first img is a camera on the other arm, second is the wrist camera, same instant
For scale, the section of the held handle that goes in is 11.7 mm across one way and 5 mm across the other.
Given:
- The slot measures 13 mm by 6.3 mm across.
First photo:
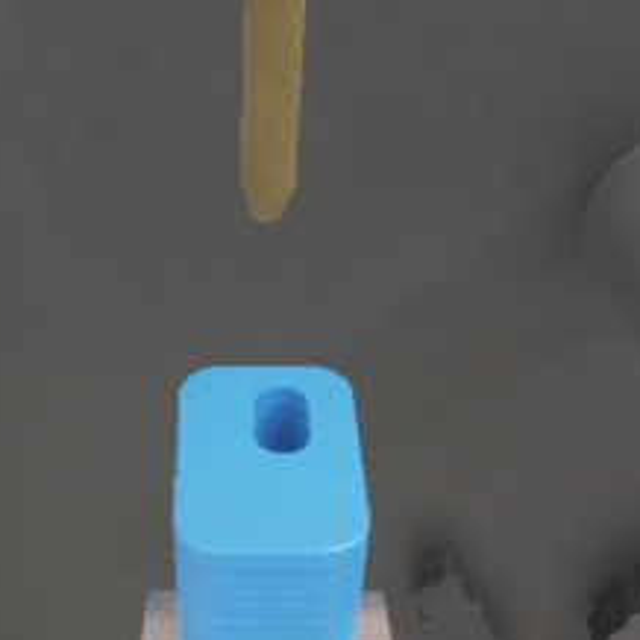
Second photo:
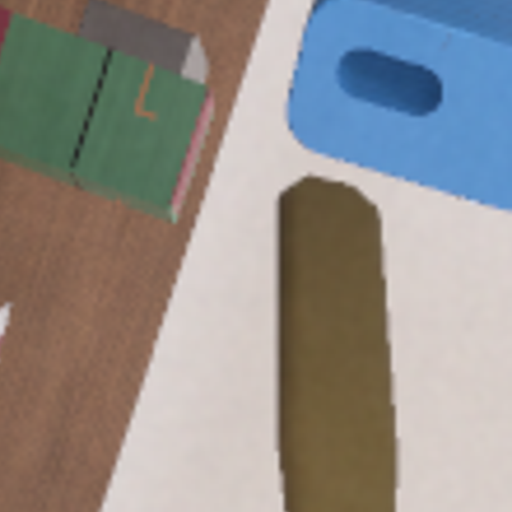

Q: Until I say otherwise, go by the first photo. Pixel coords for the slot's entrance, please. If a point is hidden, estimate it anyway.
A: (281,419)
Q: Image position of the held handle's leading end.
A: (266,200)
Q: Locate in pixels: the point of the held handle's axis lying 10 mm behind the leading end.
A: (270,100)
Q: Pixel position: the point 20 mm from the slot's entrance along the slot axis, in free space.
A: (288,246)
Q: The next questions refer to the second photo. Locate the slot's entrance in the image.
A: (389,82)
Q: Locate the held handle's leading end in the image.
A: (327,191)
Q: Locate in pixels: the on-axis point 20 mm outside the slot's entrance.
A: (367,170)
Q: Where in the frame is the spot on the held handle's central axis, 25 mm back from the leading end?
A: (333,330)
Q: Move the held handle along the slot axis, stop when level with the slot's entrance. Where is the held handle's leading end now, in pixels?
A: (356,89)
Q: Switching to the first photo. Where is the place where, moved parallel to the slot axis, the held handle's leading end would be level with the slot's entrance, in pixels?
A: (262,401)
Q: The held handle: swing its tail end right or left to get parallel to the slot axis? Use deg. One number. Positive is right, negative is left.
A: -1
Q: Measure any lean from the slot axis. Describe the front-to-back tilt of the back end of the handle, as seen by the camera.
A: Leaning toward the camera
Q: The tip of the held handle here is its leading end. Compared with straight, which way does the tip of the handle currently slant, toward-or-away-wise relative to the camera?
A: Away from the camera
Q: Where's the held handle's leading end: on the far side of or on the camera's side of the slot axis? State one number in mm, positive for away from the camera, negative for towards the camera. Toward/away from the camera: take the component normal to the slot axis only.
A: 3.5
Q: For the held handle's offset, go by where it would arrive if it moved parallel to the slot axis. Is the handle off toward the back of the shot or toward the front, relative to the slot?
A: Toward the back
